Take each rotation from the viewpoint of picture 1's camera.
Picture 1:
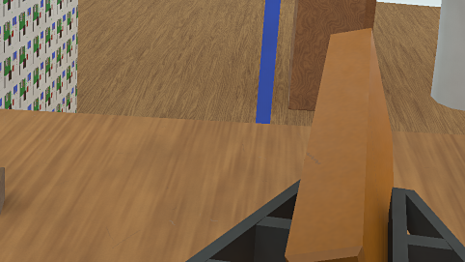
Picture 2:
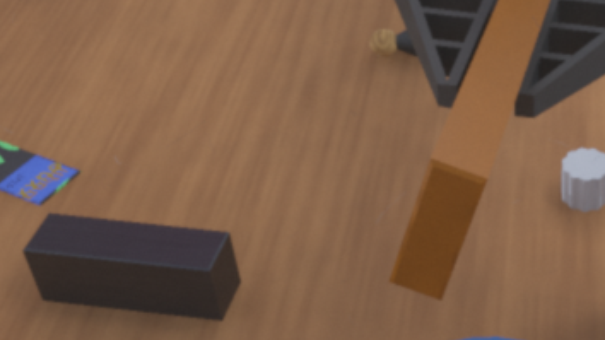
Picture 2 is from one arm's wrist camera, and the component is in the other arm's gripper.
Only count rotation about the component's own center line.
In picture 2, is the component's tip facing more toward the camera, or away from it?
Toward
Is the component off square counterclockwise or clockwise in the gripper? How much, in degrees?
Counterclockwise, 17°
